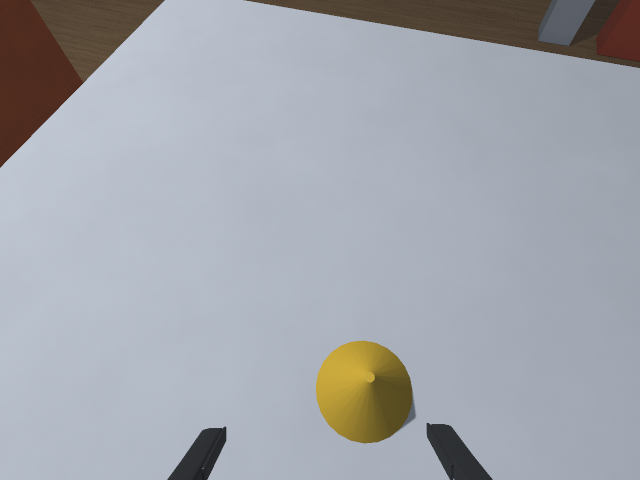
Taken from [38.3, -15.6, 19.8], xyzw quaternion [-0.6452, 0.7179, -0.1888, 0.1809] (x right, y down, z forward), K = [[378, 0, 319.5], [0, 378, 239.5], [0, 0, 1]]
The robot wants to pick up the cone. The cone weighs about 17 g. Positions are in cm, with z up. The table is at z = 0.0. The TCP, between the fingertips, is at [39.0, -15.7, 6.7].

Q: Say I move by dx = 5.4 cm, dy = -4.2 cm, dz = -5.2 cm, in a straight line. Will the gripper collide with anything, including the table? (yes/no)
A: no

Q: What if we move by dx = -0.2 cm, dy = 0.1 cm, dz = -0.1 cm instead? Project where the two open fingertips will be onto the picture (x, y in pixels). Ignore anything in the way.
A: [225, 440] and [425, 437]

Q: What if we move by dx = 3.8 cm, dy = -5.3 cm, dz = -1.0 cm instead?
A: [371, 311] and [530, 308]
